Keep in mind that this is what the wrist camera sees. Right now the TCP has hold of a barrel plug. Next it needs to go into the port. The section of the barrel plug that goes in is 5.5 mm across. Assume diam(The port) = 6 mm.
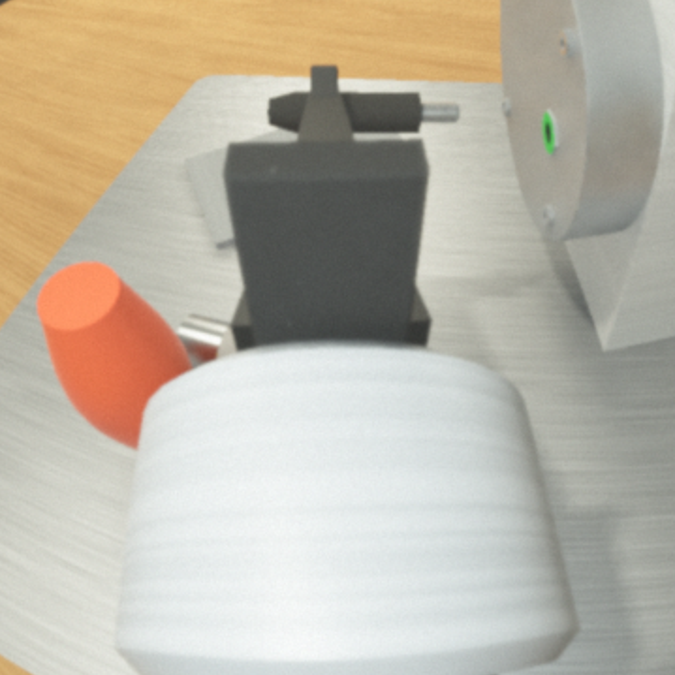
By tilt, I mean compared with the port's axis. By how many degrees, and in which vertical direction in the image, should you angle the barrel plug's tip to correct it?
5° up

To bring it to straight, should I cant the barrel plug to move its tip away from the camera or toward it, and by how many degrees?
Tip toward the camera, 4°

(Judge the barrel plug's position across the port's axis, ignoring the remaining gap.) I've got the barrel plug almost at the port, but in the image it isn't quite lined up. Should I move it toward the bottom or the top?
bottom

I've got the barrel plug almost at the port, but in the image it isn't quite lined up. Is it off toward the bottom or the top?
top
